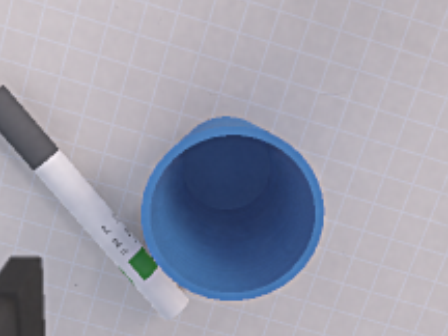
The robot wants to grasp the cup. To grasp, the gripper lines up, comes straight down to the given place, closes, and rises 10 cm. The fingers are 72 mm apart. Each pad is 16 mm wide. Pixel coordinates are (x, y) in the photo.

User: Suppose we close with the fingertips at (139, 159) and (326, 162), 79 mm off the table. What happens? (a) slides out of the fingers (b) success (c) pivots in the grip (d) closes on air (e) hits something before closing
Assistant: b
